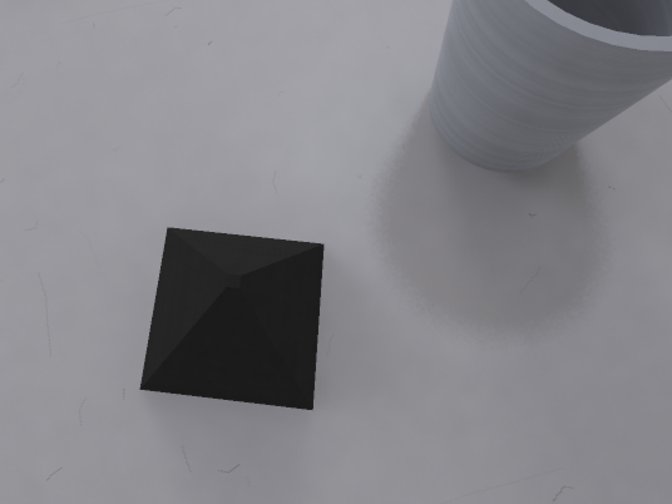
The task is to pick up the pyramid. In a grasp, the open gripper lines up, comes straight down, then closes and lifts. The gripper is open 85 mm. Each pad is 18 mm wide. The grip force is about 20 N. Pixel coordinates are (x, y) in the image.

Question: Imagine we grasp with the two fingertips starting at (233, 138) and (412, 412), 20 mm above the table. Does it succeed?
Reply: No
